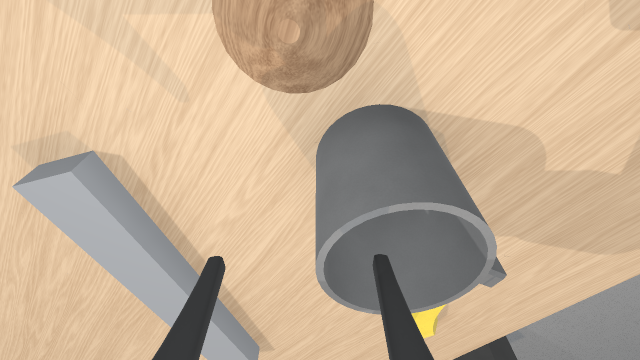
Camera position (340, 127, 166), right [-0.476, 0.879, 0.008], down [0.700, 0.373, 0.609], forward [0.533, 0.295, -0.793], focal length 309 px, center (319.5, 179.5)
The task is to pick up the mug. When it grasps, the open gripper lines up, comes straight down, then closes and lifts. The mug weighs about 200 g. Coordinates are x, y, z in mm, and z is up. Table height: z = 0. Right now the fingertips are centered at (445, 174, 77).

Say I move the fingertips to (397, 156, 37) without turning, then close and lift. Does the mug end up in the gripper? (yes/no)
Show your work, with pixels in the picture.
Open fingertips: (240, 121) and (388, 119)
Their height above the table: 37 mm
Way in: clear.
Between the pads: nothing. They close 3 mm to the side of it.
Answer: no
